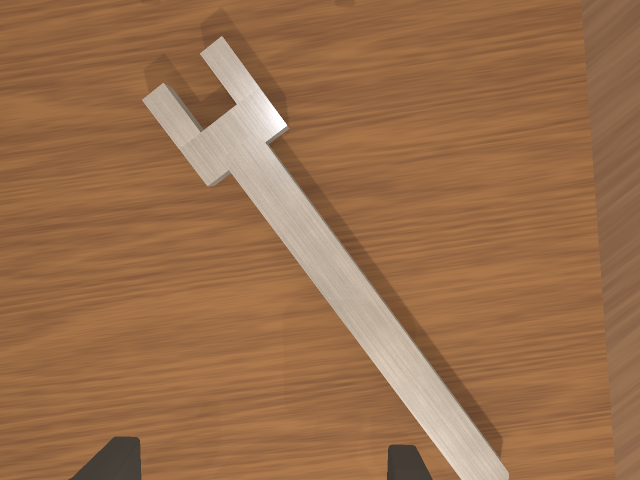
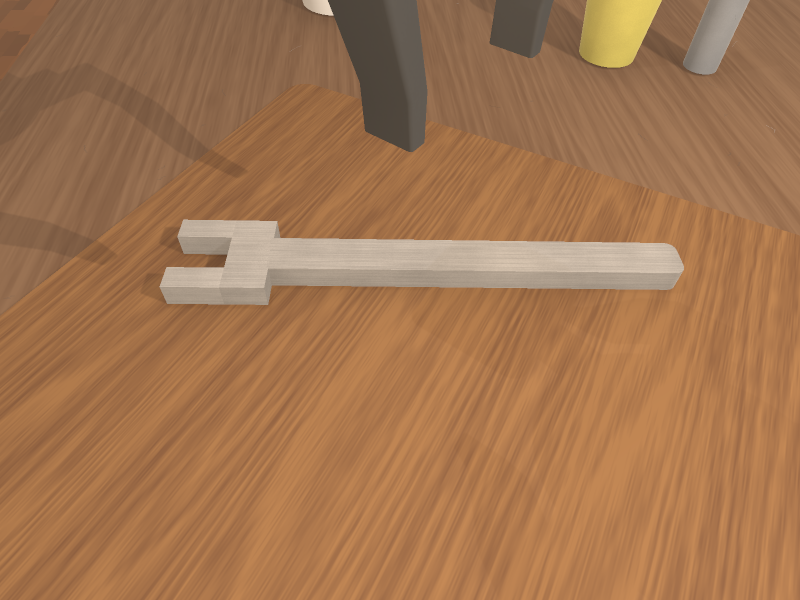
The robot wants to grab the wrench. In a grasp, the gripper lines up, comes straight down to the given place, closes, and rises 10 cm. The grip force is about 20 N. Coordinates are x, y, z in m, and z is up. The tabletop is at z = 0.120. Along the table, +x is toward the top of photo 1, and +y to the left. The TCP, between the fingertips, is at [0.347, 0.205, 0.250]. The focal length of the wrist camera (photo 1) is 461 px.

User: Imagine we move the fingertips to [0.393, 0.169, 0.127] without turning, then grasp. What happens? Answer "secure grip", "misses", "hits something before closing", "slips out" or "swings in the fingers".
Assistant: hits something before closing

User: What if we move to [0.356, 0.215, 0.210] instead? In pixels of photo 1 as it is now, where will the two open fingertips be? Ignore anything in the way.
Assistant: [157, 375] and [344, 380]

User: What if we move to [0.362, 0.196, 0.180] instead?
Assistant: [228, 331] and [388, 335]

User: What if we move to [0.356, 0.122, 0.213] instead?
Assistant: [419, 380] and [614, 385]
